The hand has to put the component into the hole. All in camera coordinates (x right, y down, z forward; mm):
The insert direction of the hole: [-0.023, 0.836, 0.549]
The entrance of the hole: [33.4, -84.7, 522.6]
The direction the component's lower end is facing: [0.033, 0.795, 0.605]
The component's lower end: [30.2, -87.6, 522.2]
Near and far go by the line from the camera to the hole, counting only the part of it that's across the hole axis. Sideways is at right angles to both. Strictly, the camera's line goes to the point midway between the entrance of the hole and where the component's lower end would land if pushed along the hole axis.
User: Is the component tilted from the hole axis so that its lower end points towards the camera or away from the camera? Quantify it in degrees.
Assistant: 4° away
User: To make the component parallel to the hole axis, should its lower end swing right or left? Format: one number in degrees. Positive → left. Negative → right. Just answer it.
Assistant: 3
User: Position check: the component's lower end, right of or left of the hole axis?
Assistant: left
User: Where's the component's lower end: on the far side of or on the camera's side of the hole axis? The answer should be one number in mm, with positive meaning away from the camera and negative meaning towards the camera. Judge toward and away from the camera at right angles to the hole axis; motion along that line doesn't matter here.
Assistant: 1.0
